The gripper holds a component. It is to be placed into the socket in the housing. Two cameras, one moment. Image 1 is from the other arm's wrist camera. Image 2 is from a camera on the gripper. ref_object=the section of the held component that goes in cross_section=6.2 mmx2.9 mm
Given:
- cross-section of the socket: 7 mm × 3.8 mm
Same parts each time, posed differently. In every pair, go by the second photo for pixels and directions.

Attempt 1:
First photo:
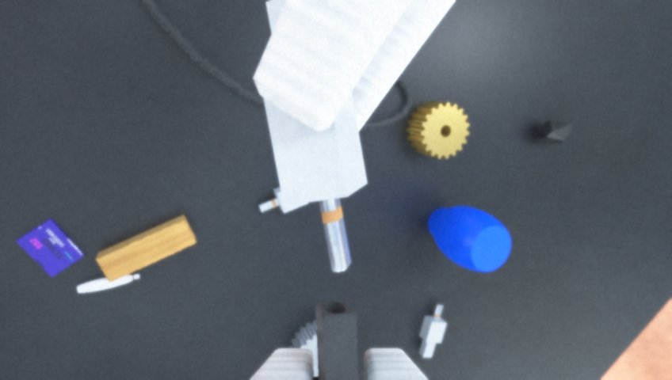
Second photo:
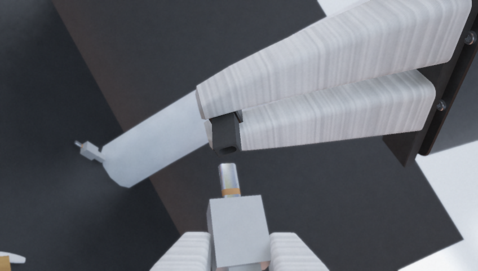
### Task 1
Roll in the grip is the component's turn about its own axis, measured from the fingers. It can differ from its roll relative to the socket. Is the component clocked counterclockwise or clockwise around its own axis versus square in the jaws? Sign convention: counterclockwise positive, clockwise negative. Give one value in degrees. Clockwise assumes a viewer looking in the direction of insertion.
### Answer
-10

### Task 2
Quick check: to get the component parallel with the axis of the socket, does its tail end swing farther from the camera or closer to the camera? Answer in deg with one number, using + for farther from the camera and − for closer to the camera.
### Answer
-7

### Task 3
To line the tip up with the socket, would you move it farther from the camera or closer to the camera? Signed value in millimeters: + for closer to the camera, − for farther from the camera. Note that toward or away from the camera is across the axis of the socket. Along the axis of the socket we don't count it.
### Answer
-1.6

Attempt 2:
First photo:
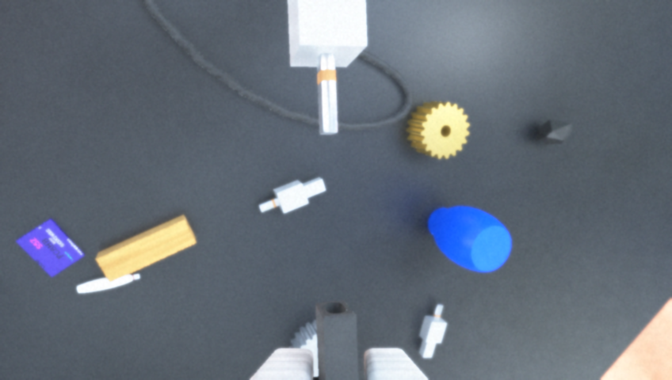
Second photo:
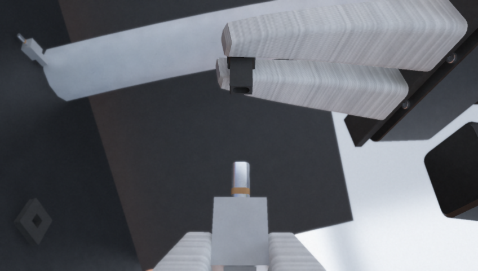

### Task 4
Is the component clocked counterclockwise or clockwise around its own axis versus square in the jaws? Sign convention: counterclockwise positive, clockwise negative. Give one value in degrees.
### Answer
0

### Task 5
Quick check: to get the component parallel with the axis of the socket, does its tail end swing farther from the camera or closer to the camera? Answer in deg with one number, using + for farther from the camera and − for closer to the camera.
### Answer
0

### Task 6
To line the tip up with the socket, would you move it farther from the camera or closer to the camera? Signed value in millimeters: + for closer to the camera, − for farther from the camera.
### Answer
0.0

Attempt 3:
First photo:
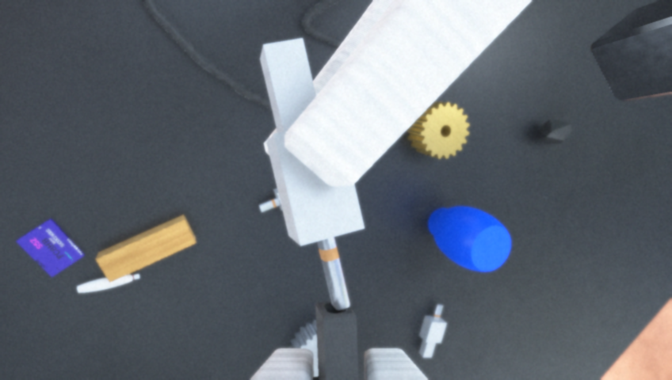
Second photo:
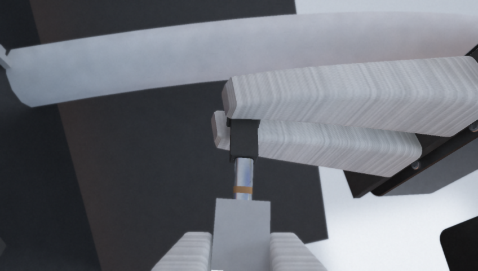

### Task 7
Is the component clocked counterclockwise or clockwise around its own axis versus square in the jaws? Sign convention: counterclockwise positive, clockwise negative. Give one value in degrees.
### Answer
-3

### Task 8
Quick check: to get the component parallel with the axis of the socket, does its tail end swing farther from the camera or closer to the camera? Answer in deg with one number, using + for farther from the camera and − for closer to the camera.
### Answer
-11

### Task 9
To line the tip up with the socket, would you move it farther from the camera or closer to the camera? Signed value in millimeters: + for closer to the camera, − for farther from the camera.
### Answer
-1.2

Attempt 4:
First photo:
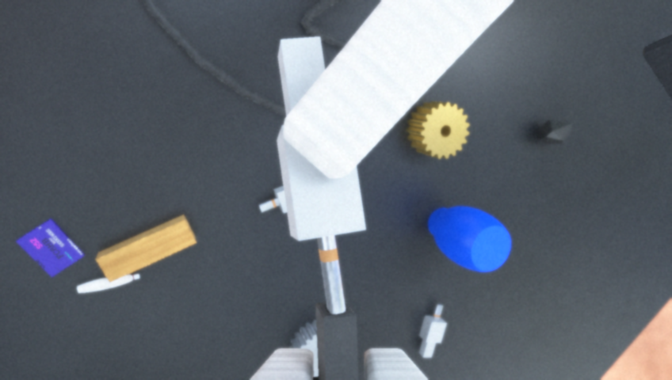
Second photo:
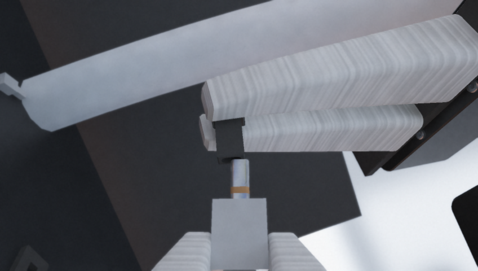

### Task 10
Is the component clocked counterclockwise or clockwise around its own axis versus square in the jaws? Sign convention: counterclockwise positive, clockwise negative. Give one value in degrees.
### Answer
2

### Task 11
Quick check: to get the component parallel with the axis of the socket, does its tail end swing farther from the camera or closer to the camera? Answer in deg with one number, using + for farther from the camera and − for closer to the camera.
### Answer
-6

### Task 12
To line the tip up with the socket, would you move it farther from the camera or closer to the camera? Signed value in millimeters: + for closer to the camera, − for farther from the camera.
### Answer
0.2
